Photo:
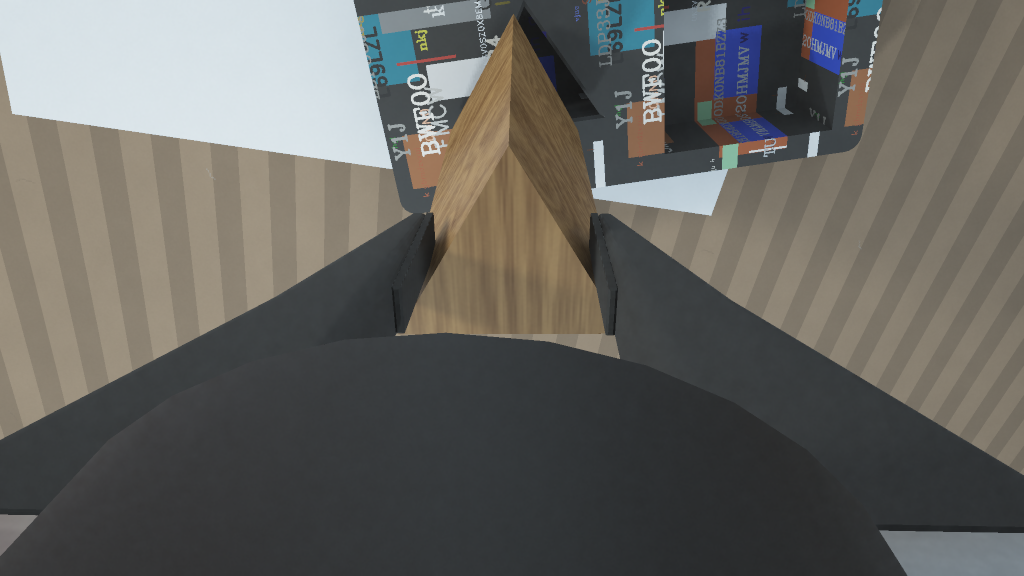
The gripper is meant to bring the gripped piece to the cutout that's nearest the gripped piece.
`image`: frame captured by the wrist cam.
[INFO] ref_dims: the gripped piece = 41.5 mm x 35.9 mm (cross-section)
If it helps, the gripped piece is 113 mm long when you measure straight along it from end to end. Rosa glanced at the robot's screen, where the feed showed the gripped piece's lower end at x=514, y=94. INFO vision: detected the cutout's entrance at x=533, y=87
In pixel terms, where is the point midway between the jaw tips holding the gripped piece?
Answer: x=511, y=231
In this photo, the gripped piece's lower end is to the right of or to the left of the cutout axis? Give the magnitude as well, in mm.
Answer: Left, 6 mm
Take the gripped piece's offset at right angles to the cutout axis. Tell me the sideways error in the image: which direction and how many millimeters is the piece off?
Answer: Left, 6 mm
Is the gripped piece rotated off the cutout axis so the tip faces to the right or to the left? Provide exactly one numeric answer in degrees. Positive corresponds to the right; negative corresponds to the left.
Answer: +5
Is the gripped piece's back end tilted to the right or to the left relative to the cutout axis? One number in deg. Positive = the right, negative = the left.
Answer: -5
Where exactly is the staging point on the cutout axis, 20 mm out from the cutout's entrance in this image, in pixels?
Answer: x=539, y=104
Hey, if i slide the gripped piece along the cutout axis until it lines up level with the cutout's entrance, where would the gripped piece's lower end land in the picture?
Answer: x=512, y=88
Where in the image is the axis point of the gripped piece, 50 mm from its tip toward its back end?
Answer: x=512, y=149
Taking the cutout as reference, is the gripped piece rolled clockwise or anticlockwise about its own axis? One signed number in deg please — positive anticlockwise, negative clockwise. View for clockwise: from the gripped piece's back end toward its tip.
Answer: -7
